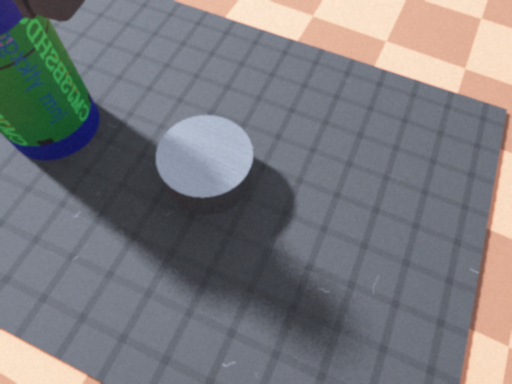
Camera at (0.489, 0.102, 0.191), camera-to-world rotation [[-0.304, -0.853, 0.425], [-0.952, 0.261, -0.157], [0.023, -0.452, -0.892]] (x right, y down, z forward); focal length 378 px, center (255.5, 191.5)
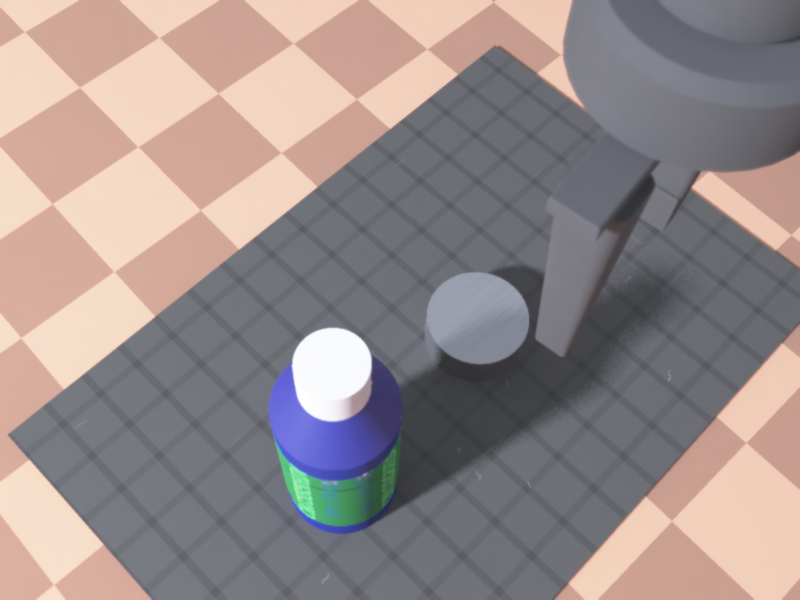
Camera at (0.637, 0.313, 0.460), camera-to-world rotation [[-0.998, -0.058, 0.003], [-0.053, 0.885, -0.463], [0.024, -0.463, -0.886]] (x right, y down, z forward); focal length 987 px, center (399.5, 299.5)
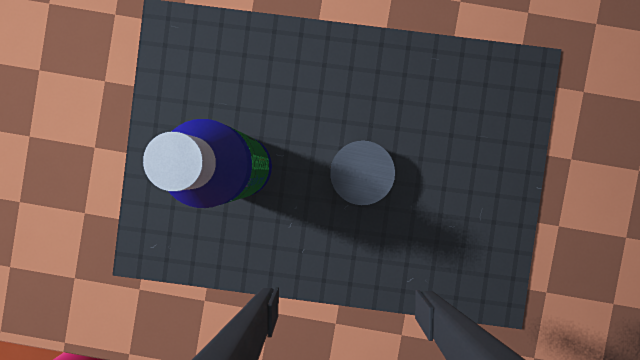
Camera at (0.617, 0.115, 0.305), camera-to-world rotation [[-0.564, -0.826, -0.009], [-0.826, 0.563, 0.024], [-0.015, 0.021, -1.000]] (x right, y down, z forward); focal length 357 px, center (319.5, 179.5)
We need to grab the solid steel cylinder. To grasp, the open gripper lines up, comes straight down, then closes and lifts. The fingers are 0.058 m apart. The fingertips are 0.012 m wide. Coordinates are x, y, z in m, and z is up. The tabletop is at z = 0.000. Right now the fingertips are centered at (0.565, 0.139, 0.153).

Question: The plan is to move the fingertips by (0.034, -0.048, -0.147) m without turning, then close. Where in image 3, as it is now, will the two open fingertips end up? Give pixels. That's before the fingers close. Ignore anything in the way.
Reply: (326, 172) and (395, 173)

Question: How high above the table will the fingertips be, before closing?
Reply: 0.006 m

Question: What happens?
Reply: It's held firmly, and lifts cleanly.

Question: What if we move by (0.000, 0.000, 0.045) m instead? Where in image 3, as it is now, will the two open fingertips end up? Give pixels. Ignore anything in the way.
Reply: (259, 355) and (452, 359)

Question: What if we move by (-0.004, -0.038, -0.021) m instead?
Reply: (353, 248) and (474, 250)

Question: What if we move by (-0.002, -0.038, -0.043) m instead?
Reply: (348, 237) and (455, 239)

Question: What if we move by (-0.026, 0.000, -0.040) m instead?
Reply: (315, 313) and (423, 315)
